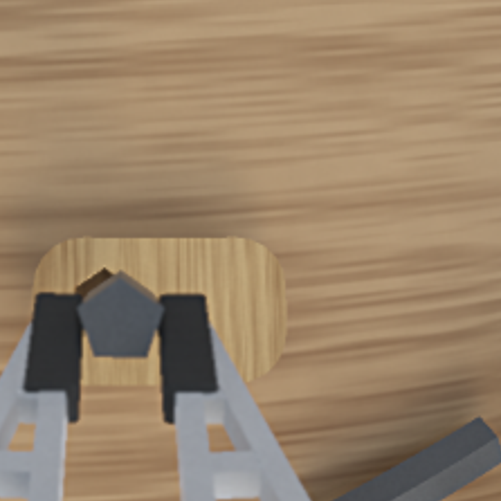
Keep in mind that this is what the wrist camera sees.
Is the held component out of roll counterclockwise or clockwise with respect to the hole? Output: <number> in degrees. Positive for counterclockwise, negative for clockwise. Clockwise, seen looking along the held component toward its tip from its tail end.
0

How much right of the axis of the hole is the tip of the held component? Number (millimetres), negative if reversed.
+3.1

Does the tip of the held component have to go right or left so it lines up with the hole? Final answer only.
Left

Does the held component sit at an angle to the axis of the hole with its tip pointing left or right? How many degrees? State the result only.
0°

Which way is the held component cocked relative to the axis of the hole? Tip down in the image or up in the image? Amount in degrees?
0°

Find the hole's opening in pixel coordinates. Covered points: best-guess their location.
x=104, y=300

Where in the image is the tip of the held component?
x=121, y=303

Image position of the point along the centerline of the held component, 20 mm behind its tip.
x=120, y=311

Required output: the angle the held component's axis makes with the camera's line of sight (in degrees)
4

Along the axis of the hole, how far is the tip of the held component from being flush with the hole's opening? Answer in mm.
Can't tell exactly when looking along the axis: probably 0 to 12 mm. A side view would help.

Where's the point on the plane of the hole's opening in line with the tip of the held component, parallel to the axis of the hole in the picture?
x=121, y=299

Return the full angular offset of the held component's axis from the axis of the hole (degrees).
0
